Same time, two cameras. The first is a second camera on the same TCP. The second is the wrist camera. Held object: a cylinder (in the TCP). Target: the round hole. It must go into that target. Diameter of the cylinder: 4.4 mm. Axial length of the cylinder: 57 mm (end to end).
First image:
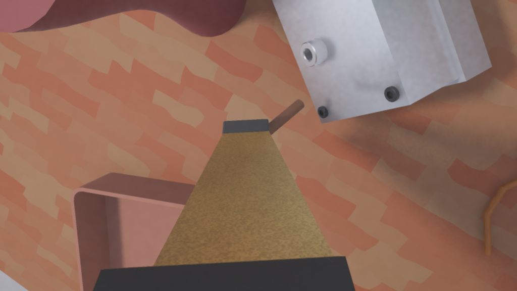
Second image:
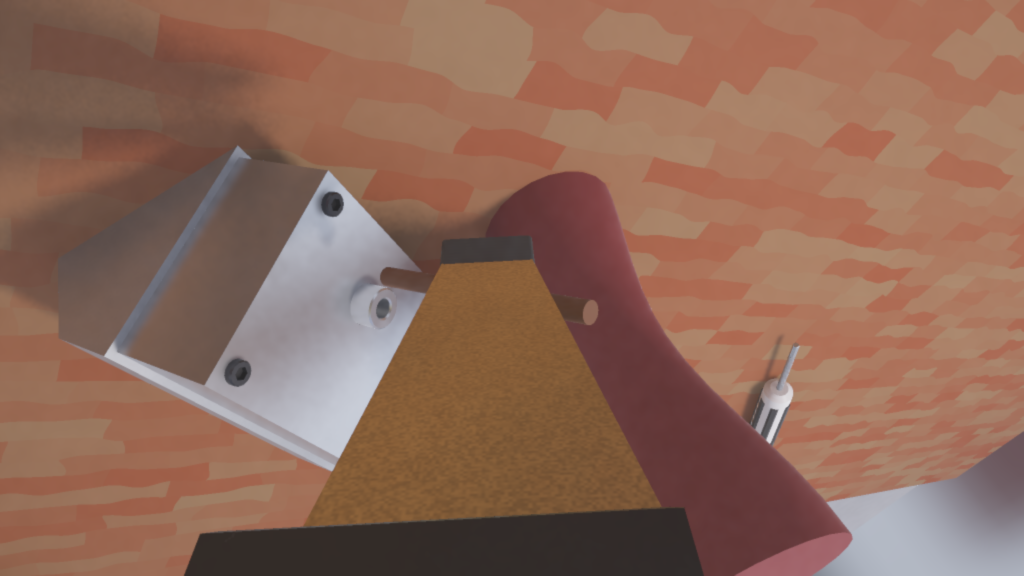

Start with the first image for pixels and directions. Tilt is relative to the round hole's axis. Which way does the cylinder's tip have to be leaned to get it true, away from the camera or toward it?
Toward
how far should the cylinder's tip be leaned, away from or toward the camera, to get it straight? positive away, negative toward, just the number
-3°
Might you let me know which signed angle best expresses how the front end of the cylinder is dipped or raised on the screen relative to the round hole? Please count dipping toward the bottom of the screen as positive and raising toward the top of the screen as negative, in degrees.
-13°
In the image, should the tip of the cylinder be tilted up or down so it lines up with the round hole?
down
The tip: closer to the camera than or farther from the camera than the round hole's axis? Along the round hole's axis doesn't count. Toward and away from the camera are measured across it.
Farther
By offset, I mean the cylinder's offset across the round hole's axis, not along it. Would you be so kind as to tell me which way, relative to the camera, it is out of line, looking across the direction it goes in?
Away from the camera
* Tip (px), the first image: [300, 103]
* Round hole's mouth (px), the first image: [307, 55]
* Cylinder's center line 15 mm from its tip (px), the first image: [276, 123]
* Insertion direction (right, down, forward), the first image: [0.81, -0.40, 0.42]
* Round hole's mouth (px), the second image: [384, 308]
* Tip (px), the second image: [387, 276]
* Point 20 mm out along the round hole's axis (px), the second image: [448, 325]
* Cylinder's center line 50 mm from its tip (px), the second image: [560, 307]
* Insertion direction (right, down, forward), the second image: [-0.85, -0.19, 0.49]
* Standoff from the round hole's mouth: 11.5 mm
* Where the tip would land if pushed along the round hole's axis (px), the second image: [349, 267]
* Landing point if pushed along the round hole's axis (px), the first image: [320, 94]
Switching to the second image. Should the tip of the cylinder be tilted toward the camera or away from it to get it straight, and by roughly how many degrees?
Toward the camera, 13°
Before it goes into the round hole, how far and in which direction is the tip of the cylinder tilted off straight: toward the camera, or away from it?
13° away from the camera
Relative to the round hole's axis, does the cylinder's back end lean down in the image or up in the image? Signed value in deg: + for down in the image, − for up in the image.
-1
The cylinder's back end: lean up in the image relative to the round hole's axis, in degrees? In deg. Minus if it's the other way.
1
